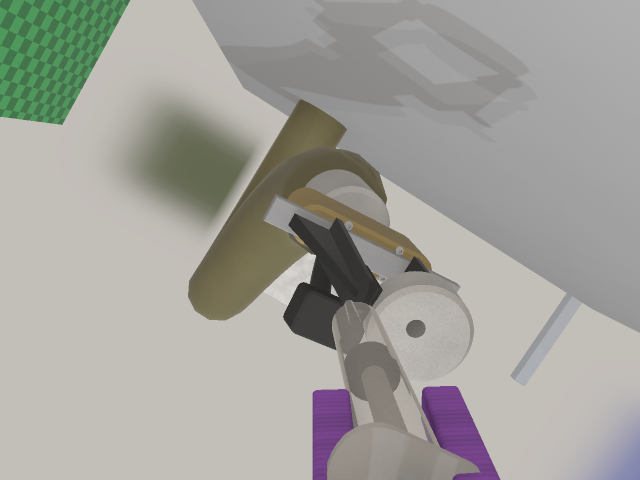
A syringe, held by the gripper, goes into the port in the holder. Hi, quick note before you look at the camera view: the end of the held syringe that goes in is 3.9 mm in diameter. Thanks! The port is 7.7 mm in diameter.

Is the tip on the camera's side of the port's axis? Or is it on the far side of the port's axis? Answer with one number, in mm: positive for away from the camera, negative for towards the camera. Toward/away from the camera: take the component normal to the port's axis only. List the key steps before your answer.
Tip at (349, 304), port at (415, 328)
Gap along the axis ≈ 14.8 mm
Pushed straight in, it lands at (346, 288)
Its miss has a component of 58.6 px towards the camera
Scale that way ≈ 2.4 px/mm
Offset = 58.6 / 2.4 = 24.4 mm
Answer: -24.4
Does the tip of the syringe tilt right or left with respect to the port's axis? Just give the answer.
left
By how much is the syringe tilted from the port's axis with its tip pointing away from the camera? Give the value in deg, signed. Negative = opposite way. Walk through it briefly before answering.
If it were straight, the syringe would be seen about 24° from end-on
It's seen about 21° from end-on
Its rear end leans 24 - 21 = 3° towards the camera, so its tip points away from the camera
Answer: 3
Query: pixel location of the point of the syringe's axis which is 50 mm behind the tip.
(371, 370)
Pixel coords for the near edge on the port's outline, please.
(413, 320)
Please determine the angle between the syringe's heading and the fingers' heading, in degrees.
6°
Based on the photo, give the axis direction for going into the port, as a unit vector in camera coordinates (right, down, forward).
[-0.01, -0.28, 0.96]
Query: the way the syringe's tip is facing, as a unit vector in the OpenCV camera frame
[-0.06, -0.22, 0.97]
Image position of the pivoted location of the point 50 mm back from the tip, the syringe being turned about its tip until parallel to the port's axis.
(362, 380)
